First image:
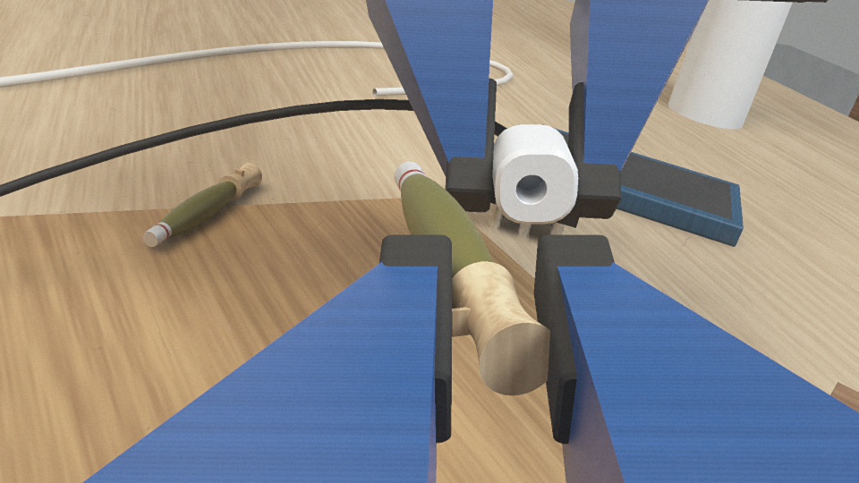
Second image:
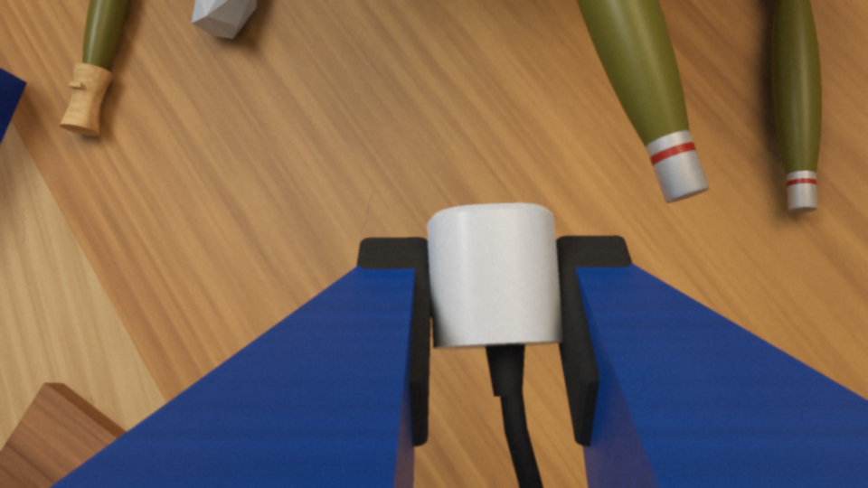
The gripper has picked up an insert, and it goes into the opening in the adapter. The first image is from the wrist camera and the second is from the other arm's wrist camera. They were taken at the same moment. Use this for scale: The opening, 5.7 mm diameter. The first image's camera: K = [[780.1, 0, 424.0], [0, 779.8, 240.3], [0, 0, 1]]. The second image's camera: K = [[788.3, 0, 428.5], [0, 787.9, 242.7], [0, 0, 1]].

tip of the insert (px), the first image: (408, 175)
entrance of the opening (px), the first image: (531, 189)
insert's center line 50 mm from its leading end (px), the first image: (484, 300)
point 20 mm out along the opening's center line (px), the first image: (542, 233)
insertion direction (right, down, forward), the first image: [0.03, -0.42, 0.91]
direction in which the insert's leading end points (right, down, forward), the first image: [-0.21, -0.40, 0.89]
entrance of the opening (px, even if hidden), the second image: (496, 215)
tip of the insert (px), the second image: (687, 195)
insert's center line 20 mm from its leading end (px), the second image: (633, 45)
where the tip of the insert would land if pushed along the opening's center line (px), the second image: (688, 202)
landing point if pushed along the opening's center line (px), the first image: (408, 173)
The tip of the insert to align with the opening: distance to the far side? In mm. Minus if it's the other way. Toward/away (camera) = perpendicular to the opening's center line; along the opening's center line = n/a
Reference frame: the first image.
4.6
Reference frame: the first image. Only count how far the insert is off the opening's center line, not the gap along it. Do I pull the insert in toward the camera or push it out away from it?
Push it out away from the camera, 4.6 mm.
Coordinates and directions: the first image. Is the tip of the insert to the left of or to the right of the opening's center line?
left
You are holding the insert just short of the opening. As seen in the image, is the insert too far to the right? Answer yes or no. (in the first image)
No
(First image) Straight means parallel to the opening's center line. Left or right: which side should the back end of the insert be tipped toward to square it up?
Left
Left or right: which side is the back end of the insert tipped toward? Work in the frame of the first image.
Right
